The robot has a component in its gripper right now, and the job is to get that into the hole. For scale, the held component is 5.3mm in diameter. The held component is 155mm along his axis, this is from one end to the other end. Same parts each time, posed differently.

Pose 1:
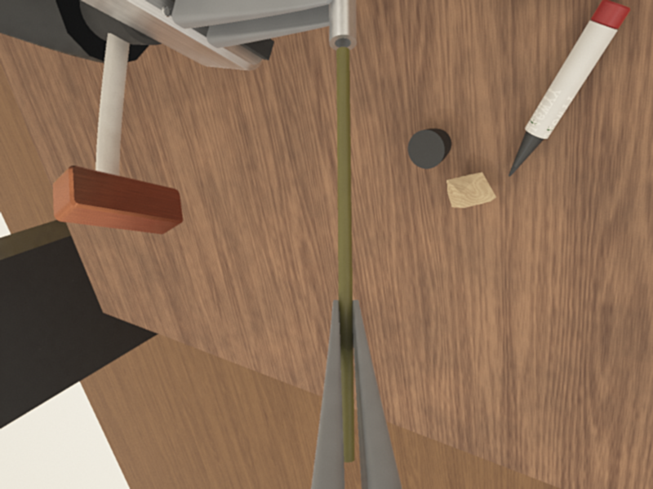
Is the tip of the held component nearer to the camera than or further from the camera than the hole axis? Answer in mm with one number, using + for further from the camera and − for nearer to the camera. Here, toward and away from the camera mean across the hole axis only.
0.0

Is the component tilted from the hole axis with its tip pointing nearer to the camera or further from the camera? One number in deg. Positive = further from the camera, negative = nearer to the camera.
0

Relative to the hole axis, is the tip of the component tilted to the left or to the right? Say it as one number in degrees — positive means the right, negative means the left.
0

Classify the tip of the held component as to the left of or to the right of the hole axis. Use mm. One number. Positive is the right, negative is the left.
0.0

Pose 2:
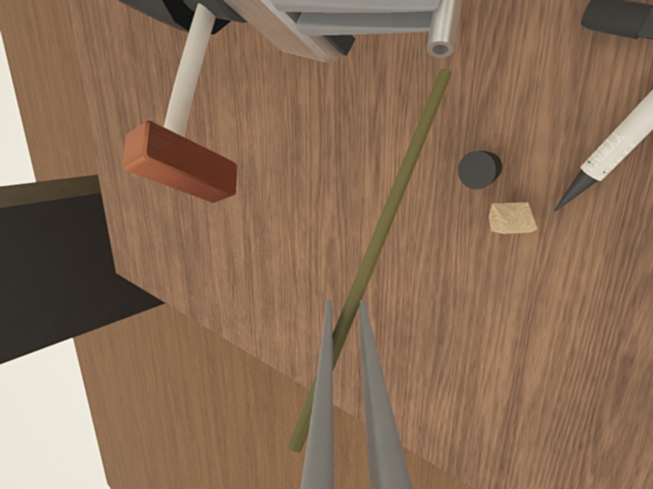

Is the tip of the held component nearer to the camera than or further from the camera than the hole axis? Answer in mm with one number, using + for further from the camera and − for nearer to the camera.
-2.6

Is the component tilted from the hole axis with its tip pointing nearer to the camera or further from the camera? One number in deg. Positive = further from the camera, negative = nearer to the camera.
3

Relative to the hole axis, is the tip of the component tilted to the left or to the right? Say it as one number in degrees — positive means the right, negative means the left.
12

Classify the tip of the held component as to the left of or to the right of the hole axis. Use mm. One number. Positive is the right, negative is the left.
3.6

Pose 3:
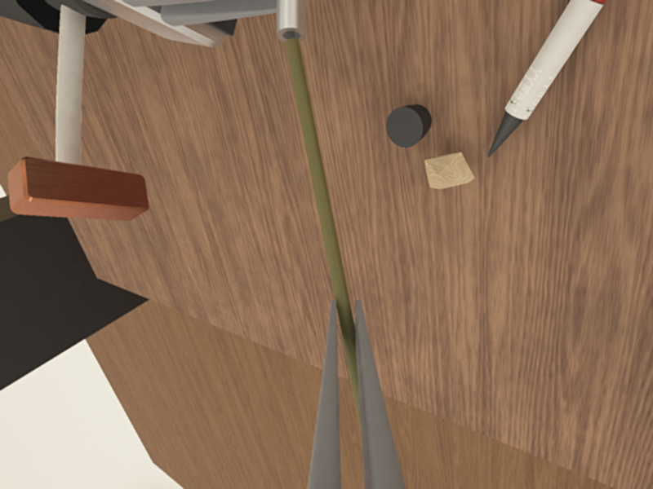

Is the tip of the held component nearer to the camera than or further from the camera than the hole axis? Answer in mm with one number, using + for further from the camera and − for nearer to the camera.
1.3

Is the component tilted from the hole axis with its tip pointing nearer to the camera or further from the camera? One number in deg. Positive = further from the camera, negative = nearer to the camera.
1

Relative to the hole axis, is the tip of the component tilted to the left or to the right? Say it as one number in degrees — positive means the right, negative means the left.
-11

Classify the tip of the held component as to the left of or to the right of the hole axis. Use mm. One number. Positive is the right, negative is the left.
0.2

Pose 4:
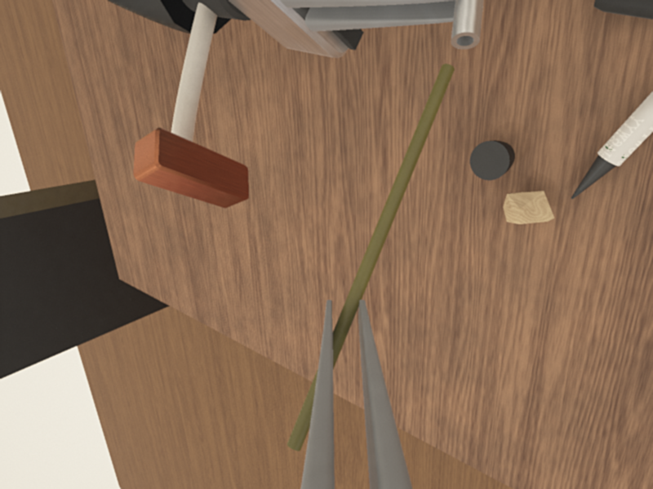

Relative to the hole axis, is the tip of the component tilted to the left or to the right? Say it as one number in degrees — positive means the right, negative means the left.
14

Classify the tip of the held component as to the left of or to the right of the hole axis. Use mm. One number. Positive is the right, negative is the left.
-5.5

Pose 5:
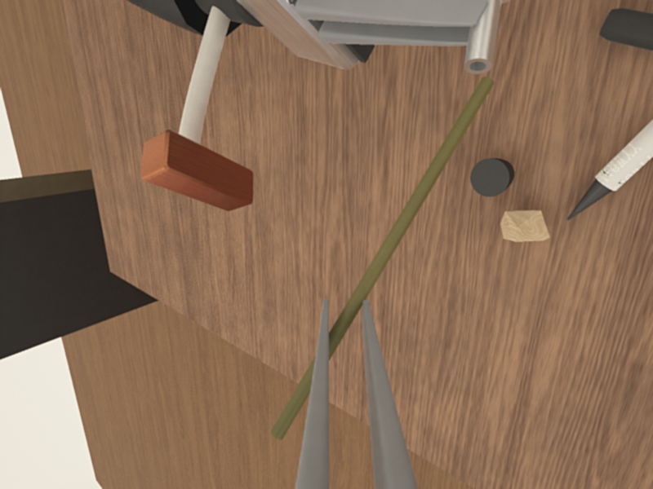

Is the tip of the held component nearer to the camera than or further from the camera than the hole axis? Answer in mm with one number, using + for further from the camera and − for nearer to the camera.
-7.2

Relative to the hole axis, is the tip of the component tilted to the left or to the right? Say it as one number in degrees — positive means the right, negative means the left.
20

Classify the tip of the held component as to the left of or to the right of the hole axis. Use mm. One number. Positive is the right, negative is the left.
4.6

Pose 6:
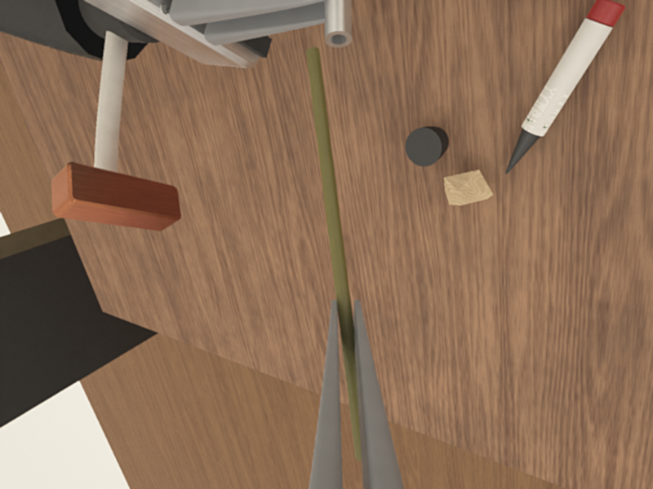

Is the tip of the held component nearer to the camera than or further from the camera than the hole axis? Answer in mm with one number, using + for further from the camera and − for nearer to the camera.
-2.3

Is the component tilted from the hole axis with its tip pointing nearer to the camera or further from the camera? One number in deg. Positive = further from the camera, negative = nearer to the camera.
-1

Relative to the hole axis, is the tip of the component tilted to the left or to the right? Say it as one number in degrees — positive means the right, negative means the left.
-7

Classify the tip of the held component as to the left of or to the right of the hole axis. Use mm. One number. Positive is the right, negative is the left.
-10.3

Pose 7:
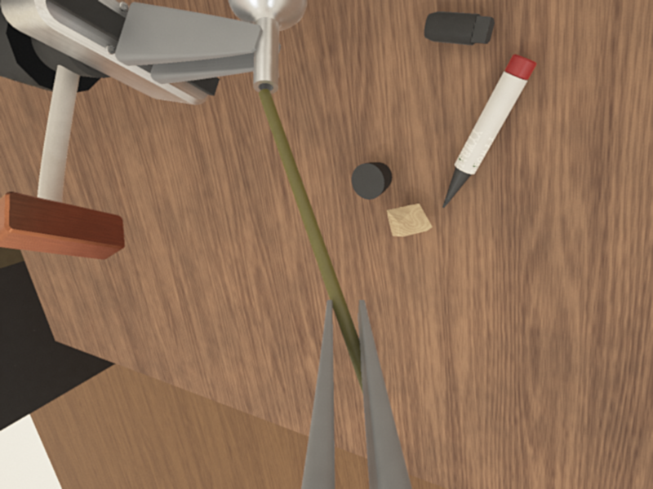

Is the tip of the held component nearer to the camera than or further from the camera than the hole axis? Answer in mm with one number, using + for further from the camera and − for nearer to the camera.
3.0

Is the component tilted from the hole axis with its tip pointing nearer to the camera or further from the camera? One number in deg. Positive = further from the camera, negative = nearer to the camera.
11

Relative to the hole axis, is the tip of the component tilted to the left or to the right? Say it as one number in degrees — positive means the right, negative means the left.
-17

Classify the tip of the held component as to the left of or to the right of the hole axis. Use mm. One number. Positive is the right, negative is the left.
-0.6
